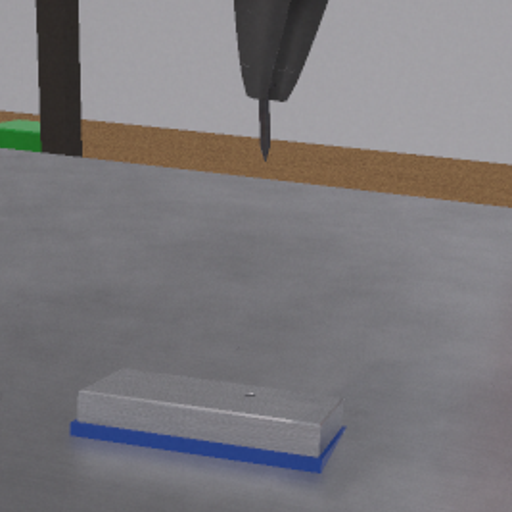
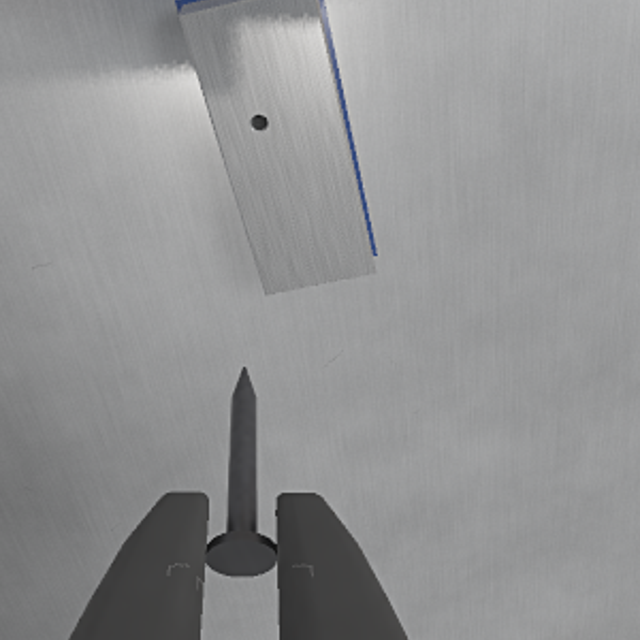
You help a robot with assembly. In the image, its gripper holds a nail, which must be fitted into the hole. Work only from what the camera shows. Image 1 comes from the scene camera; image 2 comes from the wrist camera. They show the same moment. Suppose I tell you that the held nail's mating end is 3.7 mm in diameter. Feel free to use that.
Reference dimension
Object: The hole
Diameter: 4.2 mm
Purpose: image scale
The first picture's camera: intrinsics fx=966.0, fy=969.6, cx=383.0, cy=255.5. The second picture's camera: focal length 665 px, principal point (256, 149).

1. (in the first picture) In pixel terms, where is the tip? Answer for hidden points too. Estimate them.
(265, 161)
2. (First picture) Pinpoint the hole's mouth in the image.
(250, 394)
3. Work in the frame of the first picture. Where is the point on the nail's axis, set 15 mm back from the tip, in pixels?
(264, 117)
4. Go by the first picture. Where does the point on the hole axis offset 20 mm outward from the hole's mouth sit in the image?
(253, 339)
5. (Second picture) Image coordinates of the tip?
(244, 367)
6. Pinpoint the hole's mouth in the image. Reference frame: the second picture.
(259, 123)
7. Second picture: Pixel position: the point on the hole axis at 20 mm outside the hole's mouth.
(259, 160)
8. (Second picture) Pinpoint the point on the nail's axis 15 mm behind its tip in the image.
(243, 464)
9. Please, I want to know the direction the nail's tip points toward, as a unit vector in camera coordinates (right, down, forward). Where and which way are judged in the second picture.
[0.00, -0.53, 0.85]
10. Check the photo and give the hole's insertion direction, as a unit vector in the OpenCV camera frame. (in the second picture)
[0.00, -0.45, 0.89]
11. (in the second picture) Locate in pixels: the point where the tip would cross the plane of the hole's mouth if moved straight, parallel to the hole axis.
(249, 128)
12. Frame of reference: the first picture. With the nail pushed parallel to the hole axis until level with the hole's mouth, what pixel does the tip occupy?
(250, 392)
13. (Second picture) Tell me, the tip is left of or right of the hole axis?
Left
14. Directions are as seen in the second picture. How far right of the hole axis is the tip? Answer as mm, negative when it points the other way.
-2.3
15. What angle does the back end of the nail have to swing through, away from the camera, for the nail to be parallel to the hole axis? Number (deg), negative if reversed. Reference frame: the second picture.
-5
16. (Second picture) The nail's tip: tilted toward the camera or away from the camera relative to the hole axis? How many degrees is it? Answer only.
5 deg toward
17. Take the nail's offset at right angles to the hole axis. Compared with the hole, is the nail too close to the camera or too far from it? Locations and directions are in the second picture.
Too far
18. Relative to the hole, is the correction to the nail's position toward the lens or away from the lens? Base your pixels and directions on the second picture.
Toward the lens
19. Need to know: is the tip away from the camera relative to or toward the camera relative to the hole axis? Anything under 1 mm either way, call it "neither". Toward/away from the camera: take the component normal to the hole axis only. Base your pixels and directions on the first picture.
Away
